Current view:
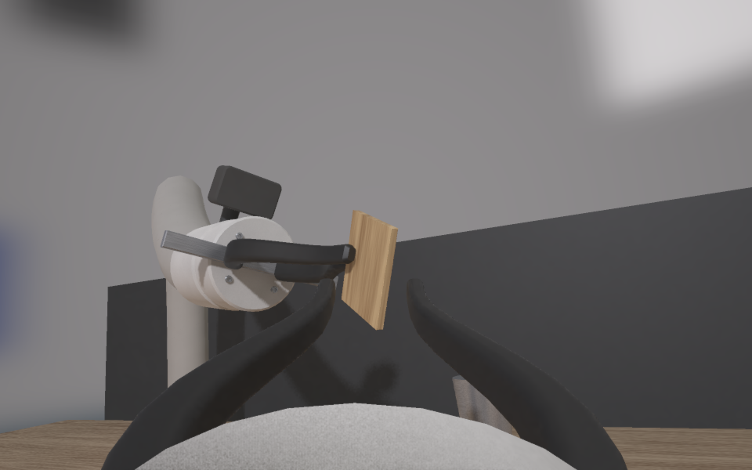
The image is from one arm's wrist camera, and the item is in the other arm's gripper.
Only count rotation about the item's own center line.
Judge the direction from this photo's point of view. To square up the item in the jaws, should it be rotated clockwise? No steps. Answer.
yes

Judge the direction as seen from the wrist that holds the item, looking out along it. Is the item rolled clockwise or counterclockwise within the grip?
clockwise
